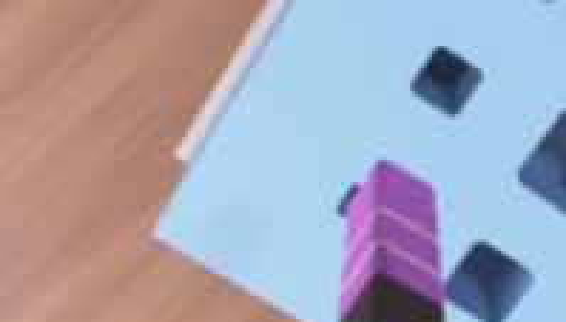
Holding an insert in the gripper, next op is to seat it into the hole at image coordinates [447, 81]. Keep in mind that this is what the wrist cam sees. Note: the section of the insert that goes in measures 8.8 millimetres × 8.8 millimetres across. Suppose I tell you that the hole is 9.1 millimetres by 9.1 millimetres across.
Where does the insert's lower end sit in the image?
(391, 198)
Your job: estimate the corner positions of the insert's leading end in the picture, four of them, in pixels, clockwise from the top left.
(380, 154), (439, 188), (402, 241), (344, 208)
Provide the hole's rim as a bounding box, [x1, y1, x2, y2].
[407, 42, 487, 119]
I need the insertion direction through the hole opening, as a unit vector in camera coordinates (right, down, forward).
[0.07, -0.54, 0.84]
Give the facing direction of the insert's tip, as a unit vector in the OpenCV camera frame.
[0.06, -0.56, 0.83]
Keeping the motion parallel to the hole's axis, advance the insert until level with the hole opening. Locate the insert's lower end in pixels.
(394, 112)
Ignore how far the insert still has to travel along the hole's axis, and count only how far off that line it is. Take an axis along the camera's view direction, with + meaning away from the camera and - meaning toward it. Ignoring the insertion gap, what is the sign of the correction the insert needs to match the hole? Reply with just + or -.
-
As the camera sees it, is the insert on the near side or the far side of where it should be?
the far side
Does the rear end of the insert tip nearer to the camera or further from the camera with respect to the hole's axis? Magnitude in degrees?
further, 1.3°
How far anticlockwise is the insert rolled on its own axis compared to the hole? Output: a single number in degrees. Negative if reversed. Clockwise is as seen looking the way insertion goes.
1.3
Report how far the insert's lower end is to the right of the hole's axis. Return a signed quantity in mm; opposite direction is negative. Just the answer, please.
-8.6
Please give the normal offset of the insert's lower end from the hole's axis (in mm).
9.8 mm
